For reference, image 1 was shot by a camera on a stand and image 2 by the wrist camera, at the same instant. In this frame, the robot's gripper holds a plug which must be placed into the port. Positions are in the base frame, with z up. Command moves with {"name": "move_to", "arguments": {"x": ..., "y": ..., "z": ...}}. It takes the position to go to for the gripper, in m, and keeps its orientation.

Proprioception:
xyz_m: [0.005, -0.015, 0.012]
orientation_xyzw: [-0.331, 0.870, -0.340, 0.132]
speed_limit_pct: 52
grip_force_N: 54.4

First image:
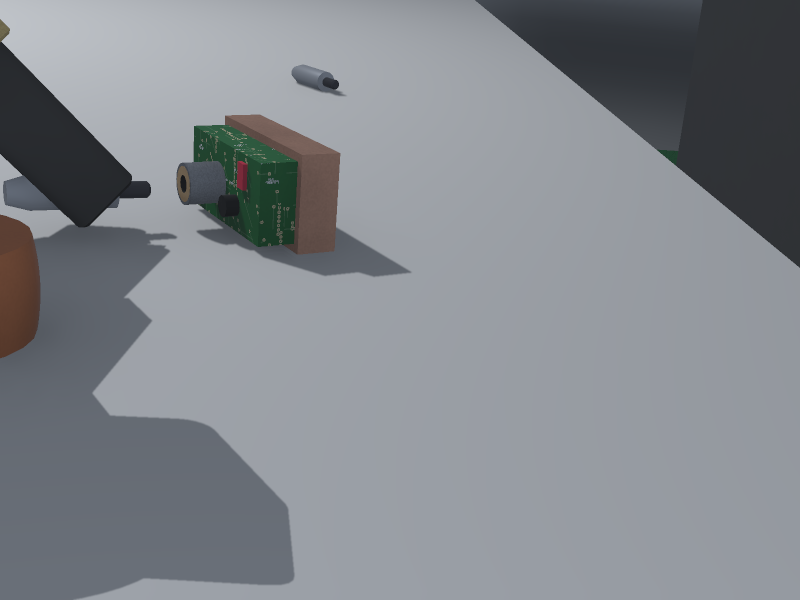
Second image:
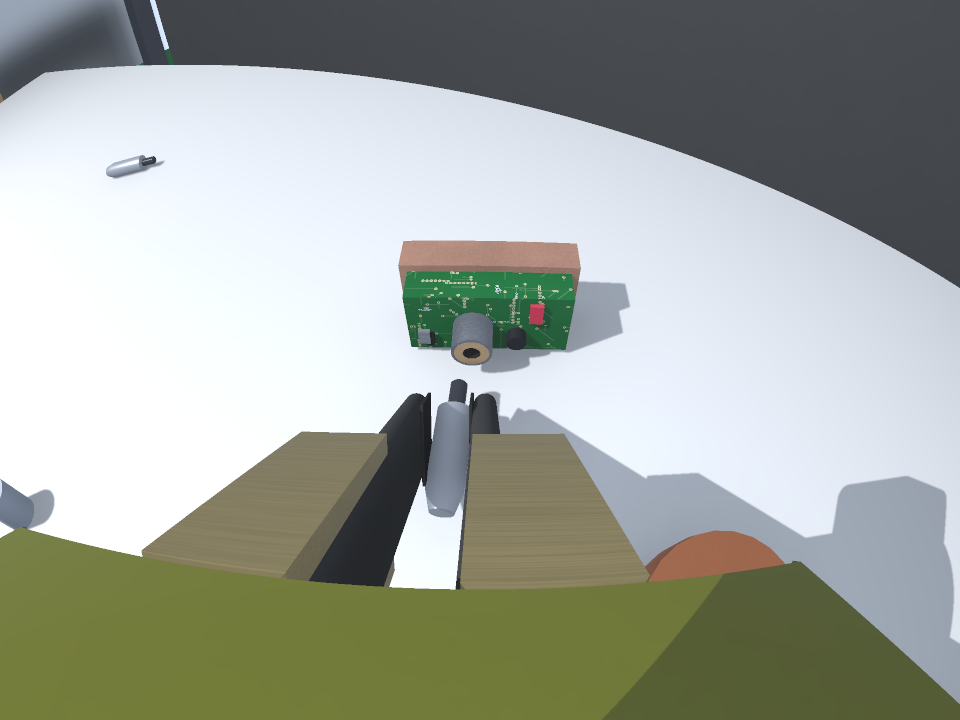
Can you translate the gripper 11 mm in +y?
{"name": "move_to", "arguments": {"x": 0.005, "y": -0.004, "z": 0.012}}
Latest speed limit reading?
52%
